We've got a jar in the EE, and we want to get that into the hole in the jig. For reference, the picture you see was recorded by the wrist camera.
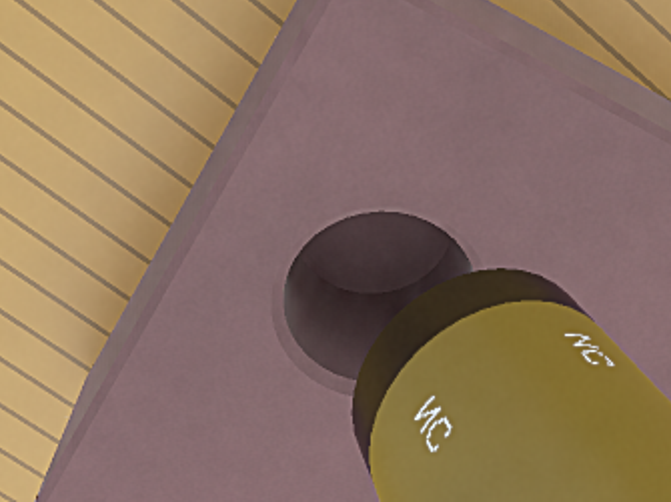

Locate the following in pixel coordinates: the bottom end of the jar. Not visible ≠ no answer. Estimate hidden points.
(470, 376)
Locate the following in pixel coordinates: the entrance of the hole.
(381, 305)
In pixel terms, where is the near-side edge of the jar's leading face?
(457, 280)
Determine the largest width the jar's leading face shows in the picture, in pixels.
226 px
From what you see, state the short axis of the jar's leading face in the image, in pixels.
174 px
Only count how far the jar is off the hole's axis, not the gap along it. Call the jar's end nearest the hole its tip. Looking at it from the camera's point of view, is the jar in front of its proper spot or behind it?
front
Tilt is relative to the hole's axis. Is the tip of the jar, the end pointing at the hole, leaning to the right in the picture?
No
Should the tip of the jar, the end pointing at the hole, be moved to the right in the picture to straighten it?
Yes
